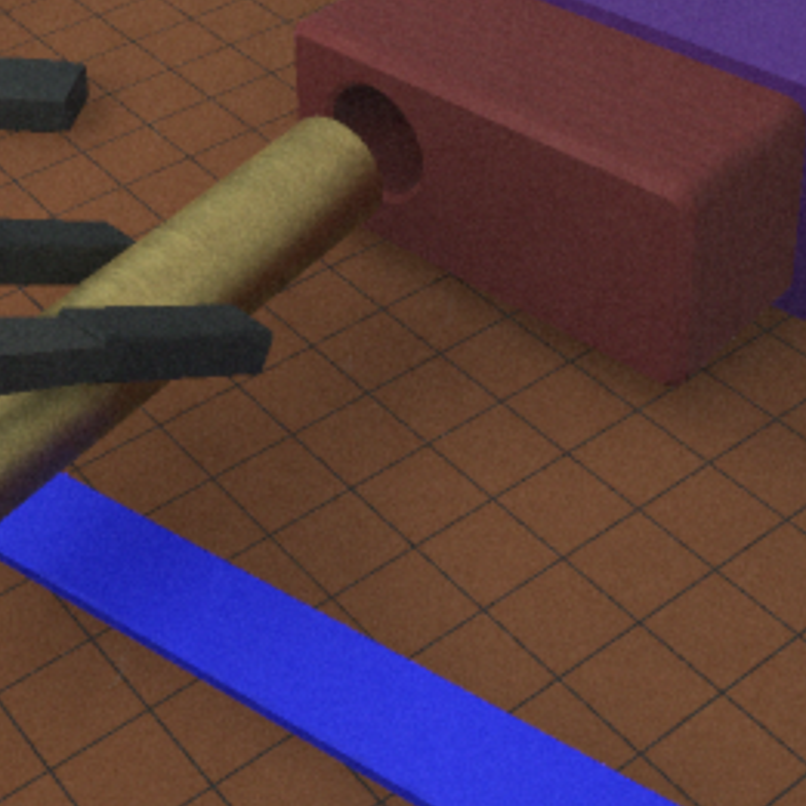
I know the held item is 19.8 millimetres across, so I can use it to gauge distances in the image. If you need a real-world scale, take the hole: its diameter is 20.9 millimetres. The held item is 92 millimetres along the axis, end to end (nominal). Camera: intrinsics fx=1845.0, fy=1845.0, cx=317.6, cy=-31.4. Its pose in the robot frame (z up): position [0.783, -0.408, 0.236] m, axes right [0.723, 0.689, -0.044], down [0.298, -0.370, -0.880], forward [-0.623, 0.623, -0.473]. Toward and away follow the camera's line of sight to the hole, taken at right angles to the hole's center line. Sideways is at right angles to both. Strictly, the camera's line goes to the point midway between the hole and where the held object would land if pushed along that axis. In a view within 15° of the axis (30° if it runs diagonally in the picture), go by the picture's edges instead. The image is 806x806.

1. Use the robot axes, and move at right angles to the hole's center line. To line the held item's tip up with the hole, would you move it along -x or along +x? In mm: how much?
1.8 mm -x

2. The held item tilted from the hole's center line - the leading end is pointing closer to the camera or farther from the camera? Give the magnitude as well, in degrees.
3° farther

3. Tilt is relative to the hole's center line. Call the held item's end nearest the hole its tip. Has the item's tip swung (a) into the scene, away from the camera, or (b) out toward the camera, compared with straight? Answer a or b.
a

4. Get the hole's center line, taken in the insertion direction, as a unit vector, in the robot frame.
[0.00, 1.00, 0.00]

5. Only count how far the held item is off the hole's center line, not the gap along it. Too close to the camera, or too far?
Too close.

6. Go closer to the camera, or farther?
Farther.

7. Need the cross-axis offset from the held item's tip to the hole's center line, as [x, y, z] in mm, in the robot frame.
[-1.8, 0.0, -1.2]

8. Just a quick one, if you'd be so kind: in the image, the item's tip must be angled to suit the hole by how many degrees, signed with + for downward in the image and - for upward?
+4°

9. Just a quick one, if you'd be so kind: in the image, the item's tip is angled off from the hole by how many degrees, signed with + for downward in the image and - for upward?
-4°
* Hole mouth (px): (372, 142)
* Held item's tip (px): (335, 168)
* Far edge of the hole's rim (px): (342, 161)
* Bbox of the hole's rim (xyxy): [328, 87, 418, 197]
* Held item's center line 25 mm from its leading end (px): (238, 244)
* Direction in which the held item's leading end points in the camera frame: [0.62, -0.41, 0.67]
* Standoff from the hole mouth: 11.1 mm
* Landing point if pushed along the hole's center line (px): (379, 140)
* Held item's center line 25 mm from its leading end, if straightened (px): (228, 237)
